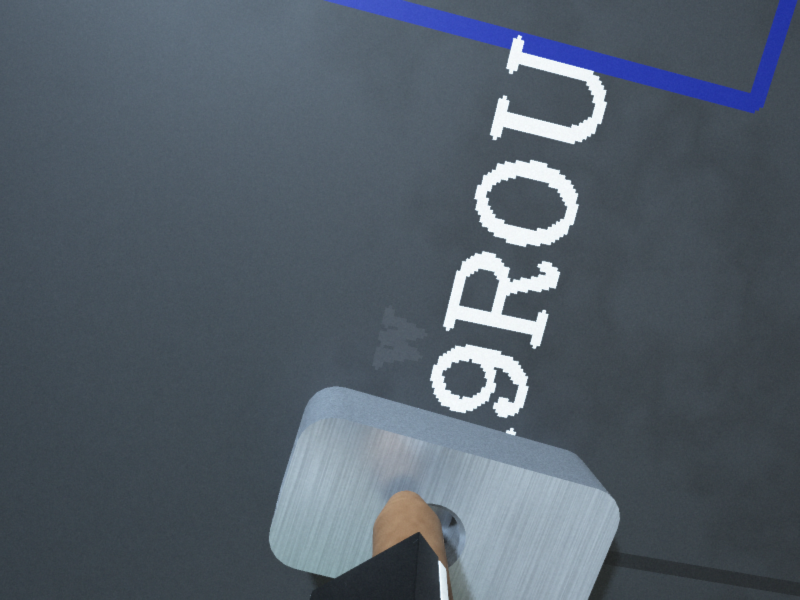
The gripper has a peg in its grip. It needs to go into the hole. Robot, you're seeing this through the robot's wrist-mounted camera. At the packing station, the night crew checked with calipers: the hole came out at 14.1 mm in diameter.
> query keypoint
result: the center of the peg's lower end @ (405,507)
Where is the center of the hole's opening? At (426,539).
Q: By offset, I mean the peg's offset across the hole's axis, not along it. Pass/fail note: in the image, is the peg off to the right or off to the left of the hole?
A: Off to the left

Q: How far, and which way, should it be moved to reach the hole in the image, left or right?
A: 3.0 mm right

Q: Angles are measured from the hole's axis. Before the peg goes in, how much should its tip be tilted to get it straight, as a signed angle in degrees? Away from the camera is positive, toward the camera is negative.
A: +3°

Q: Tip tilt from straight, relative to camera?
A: 3° toward the camera.

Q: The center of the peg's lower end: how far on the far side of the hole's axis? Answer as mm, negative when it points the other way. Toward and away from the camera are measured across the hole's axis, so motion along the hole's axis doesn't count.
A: -9.7

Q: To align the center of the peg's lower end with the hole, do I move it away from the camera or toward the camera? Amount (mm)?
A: 9.7 mm away
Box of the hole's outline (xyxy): [392, 508, 460, 570]
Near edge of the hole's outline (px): (421,509)
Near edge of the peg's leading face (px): (402,490)
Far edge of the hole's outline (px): (431,569)
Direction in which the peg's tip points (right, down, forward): [-0.03, -0.24, 0.97]
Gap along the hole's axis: 3.0 mm
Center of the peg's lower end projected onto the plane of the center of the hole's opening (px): (404,499)
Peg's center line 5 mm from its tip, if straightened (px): (407,522)
